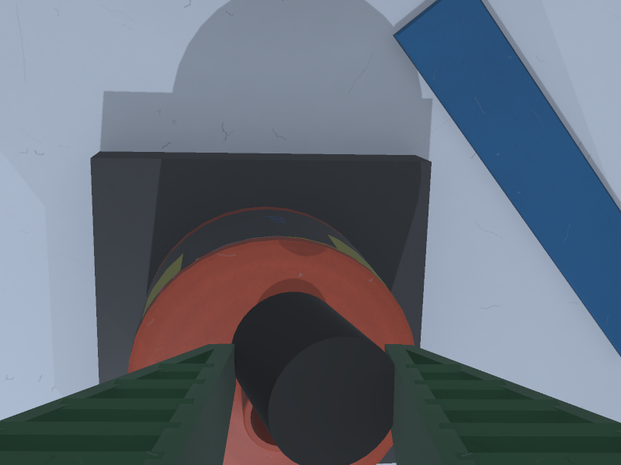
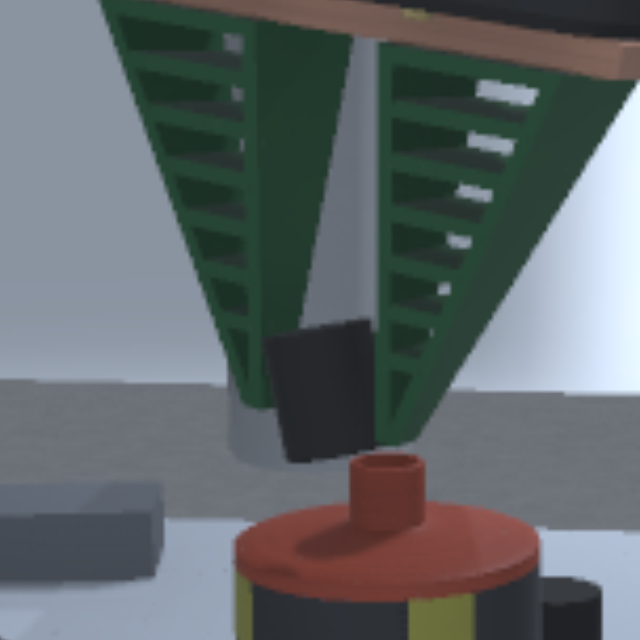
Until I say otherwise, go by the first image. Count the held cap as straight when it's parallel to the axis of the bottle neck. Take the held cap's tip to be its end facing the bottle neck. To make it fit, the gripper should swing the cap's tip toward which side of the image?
Right

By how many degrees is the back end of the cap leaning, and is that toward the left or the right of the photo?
12°, toward the right.

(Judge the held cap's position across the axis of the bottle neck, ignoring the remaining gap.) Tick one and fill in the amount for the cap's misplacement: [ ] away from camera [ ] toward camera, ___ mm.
Toward camera, 14 mm

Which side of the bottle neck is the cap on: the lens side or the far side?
the lens side

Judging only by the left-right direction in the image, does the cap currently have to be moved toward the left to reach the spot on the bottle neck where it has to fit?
Yes
